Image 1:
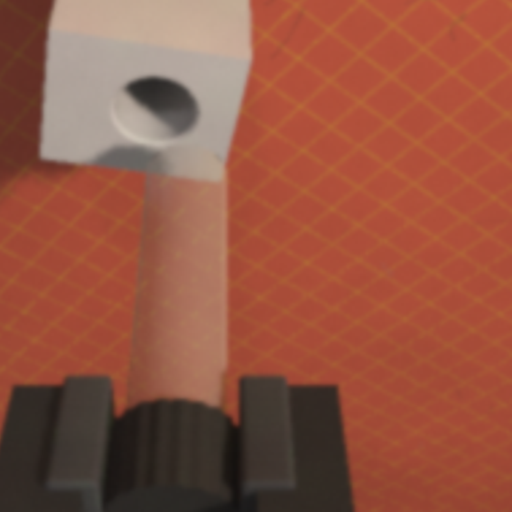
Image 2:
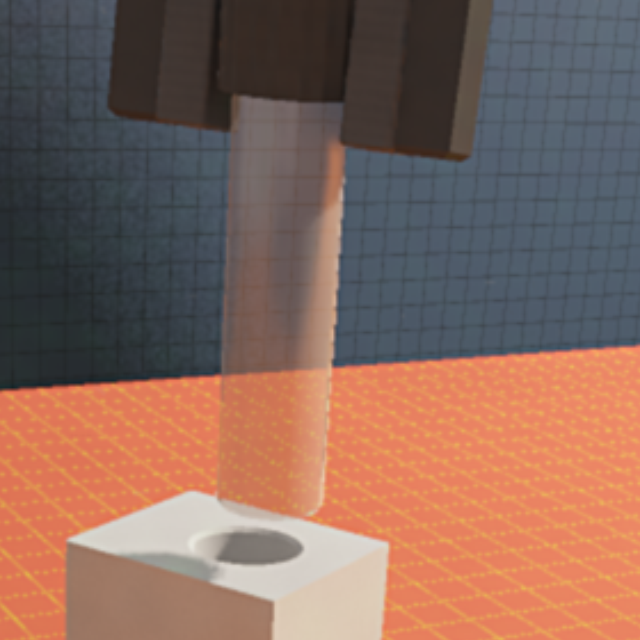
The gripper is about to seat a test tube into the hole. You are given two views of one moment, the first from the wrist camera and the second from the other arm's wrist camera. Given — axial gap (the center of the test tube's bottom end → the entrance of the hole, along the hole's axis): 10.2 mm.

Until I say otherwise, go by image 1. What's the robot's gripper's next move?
Move the test tube 7.3 mm left and 6.8 mm closer to the camera. Then push it straight in.
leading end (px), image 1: (186, 171)
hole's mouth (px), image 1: (155, 112)
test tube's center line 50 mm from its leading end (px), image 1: (177, 374)
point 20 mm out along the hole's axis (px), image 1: (149, 177)
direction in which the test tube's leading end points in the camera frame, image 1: [0.00, -0.70, 0.71]
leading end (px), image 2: (269, 504)
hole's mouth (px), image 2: (246, 545)
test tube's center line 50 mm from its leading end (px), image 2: (286, 175)
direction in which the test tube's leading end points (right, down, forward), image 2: [-0.08, 0.92, 0.39]
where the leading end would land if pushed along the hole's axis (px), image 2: (266, 566)
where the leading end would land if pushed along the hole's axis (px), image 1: (187, 139)
